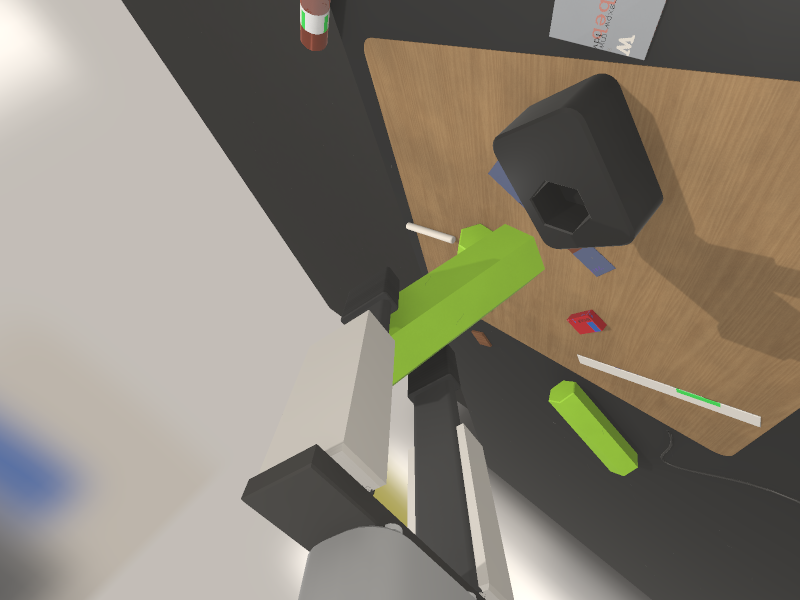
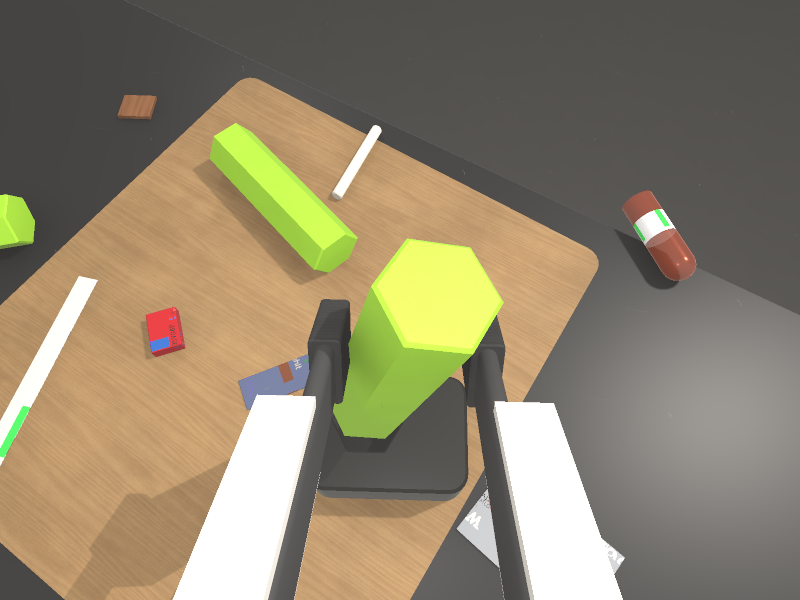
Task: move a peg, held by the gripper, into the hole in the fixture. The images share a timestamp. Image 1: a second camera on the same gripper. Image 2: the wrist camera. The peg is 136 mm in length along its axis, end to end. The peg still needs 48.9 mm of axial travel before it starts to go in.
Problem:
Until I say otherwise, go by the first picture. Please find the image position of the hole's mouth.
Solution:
(559, 208)
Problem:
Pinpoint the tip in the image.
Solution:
(517, 253)
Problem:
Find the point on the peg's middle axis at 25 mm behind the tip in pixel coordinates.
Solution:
(489, 273)
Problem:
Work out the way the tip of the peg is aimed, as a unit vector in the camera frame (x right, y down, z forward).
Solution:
[0.77, -0.51, 0.39]
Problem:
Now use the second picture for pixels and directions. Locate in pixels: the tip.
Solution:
(366, 402)
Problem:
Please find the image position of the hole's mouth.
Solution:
(367, 420)
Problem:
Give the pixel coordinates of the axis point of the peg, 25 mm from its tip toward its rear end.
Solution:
(374, 390)
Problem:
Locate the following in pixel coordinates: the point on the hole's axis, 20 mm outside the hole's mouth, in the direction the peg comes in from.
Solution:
(365, 411)
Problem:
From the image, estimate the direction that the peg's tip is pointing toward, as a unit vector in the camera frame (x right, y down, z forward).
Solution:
[-0.22, 0.40, 0.89]
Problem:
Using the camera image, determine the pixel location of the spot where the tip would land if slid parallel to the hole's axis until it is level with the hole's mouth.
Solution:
(371, 425)
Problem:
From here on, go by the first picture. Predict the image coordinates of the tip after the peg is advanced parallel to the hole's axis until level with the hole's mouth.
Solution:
(561, 205)
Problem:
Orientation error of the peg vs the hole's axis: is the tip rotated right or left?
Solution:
Right
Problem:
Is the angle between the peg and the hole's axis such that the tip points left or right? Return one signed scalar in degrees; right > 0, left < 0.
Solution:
10.0
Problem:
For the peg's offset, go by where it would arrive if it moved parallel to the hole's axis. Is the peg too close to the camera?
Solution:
Yes.
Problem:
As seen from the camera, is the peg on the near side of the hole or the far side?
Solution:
near
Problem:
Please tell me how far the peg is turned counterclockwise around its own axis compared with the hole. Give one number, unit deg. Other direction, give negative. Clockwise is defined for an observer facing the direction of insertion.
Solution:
0.0
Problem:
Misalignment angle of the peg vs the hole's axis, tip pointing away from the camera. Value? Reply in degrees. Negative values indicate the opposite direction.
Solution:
7.3
